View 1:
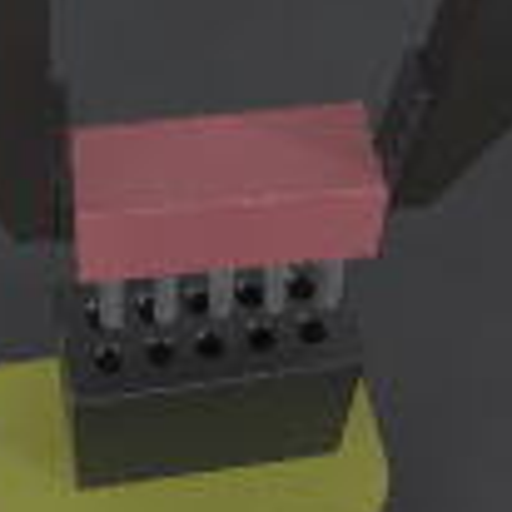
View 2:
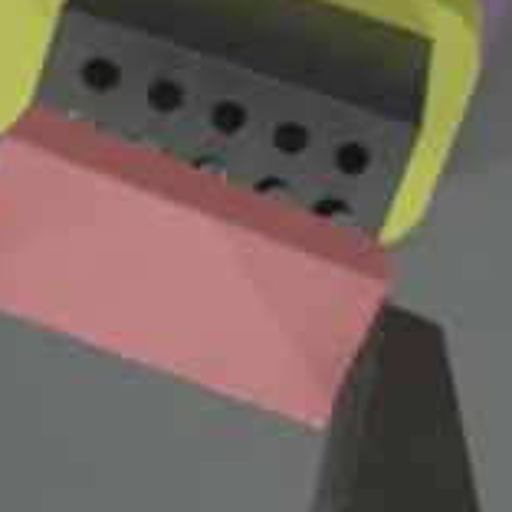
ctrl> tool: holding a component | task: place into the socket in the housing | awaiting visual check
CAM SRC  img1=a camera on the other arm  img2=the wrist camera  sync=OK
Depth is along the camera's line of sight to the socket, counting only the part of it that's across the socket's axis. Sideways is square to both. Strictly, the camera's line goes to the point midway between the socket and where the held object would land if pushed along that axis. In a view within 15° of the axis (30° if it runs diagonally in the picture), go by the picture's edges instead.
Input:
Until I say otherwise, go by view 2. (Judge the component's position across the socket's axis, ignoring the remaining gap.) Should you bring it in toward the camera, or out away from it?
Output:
In toward the camera

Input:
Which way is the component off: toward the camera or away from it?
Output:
Away from the camera, 2 mm.

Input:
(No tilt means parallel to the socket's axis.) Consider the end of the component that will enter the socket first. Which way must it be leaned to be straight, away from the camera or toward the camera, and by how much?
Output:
Toward the camera, 9°

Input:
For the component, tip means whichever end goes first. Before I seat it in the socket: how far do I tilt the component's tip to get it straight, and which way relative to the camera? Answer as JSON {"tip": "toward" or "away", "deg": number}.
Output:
{"tip": "toward", "deg": 9}

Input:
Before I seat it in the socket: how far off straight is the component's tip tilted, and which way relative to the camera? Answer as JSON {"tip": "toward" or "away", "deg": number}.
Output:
{"tip": "away", "deg": 9}

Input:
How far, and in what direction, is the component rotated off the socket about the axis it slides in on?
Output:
4 degrees clockwise

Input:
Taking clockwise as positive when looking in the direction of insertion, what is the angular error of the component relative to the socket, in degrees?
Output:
4°
